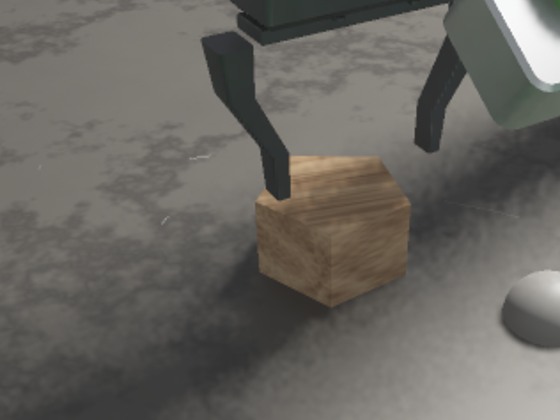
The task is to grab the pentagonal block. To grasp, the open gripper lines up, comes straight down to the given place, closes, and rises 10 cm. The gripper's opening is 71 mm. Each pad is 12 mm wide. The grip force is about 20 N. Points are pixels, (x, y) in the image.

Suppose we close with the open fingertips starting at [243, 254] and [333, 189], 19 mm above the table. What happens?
It's held firmly, and lifts cleanly.
